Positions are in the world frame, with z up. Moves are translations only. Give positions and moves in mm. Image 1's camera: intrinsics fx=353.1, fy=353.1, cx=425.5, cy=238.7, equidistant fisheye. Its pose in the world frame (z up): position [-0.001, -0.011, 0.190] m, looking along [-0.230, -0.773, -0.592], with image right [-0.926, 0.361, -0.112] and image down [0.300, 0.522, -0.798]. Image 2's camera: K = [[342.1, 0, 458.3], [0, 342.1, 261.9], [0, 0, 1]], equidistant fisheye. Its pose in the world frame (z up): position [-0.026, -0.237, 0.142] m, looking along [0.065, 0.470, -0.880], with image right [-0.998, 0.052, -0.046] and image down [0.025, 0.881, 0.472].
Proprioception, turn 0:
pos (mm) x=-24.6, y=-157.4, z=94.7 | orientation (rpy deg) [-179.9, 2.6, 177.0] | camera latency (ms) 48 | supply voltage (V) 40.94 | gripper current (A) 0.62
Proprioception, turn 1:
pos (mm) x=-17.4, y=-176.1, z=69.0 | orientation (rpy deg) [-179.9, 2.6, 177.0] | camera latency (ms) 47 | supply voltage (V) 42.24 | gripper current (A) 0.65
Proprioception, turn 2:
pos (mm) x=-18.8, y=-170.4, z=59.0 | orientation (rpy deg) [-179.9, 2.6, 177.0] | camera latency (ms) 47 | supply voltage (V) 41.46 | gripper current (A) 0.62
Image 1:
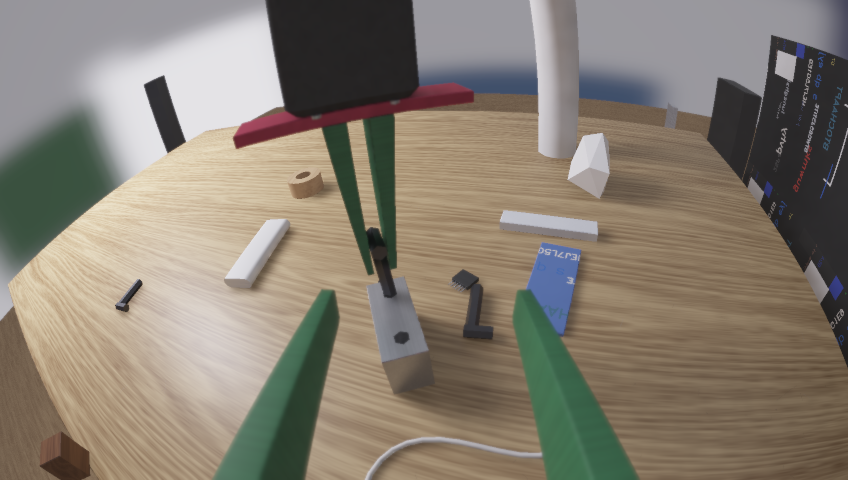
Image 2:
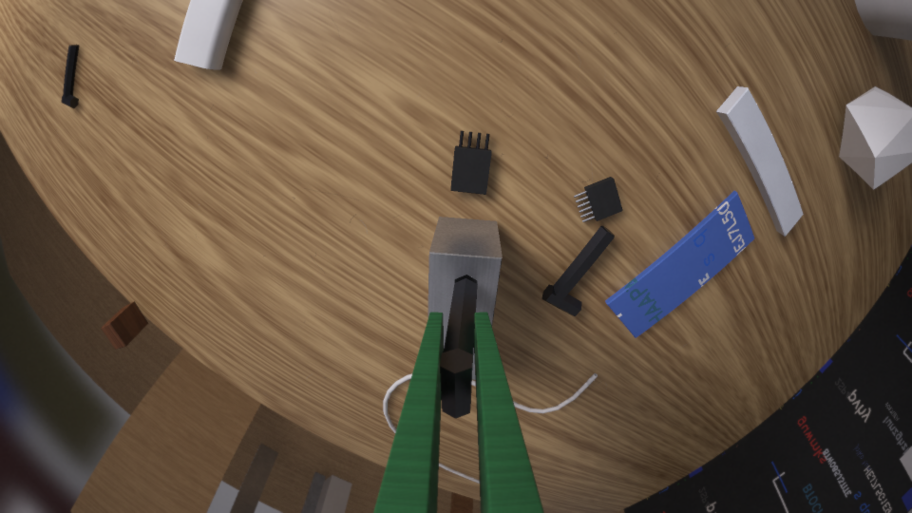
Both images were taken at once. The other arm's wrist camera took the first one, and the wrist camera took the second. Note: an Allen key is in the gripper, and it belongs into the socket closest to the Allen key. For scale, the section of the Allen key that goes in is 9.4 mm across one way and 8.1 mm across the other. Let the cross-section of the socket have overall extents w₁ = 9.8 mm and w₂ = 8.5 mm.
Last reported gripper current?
0.62 A

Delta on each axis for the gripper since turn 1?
x=-1.4, y=5.7, z=-10.0

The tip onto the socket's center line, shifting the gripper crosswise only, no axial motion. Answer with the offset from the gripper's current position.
x=0.0, y=0.0, z=0.0
